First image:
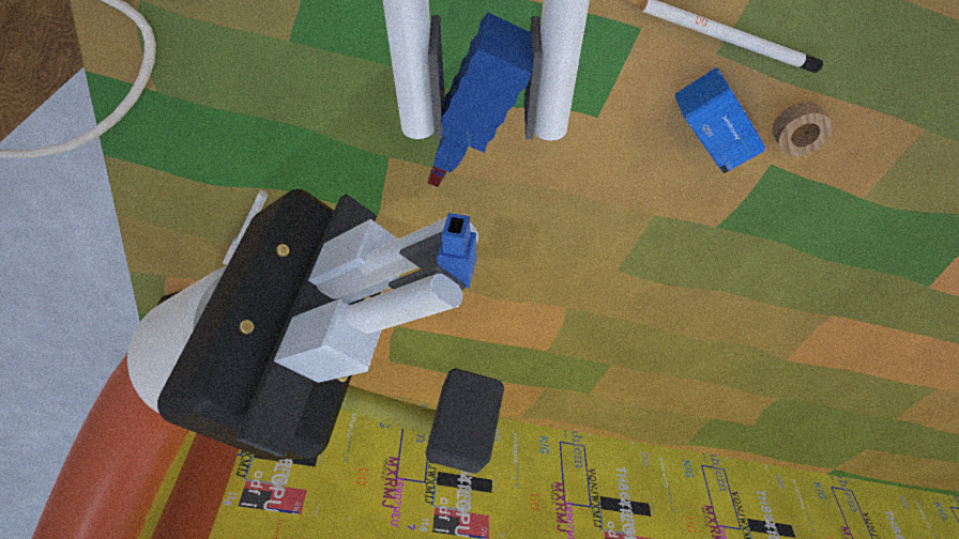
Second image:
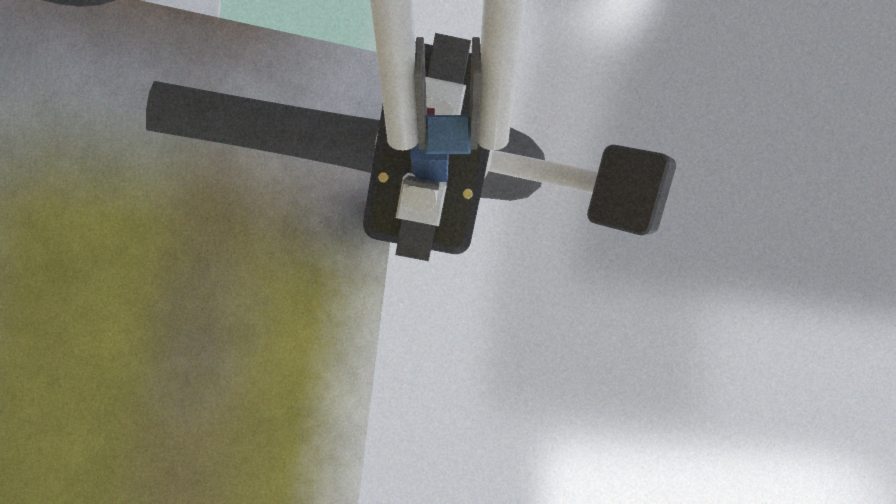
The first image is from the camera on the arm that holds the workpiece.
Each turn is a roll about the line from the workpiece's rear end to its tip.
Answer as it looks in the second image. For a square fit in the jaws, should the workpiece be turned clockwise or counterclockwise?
clockwise
